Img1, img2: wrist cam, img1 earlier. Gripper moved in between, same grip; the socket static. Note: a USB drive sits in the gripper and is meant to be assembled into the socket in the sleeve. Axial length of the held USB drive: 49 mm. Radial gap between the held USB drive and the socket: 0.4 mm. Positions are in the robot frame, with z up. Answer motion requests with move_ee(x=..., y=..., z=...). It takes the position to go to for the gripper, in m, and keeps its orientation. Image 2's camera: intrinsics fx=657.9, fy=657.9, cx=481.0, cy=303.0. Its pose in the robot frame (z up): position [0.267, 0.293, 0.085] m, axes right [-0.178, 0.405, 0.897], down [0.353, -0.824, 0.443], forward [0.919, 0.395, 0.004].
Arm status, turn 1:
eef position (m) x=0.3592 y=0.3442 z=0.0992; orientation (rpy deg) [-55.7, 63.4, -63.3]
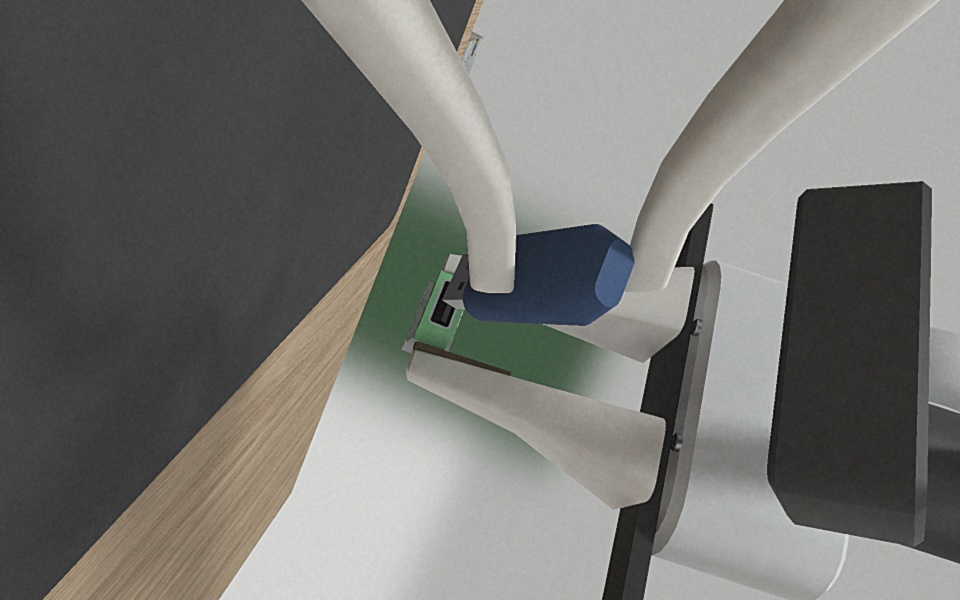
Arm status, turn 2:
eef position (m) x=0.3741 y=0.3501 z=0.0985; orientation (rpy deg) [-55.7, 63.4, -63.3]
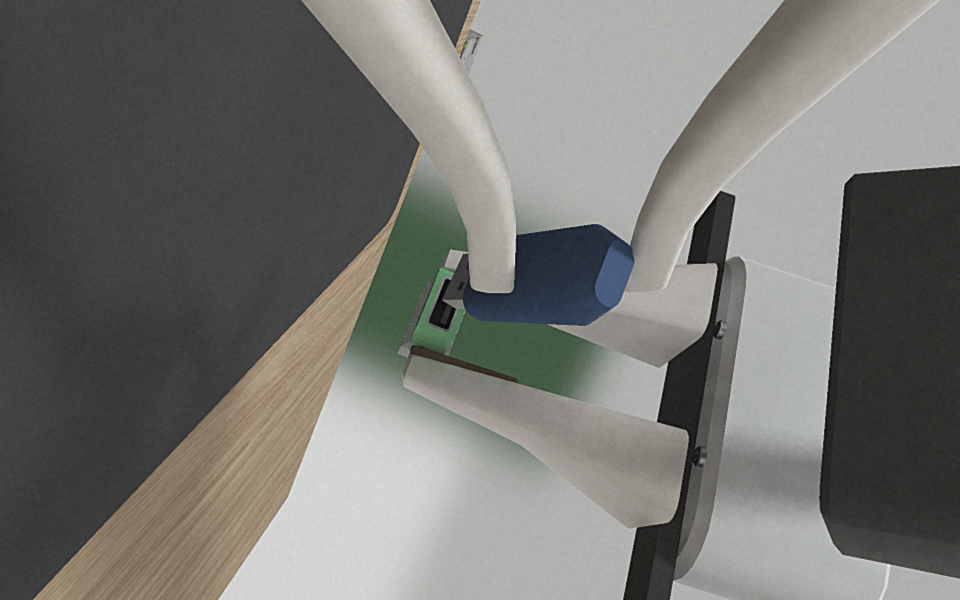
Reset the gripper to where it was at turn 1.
move_ee(x=0.3592, y=0.3442, z=0.0992)
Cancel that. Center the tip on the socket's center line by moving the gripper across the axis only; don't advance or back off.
move_ee(x=0.3741, y=0.3501, z=0.0986)
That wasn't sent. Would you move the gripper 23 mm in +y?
move_ee(x=0.3741, y=0.3731, z=0.0985)
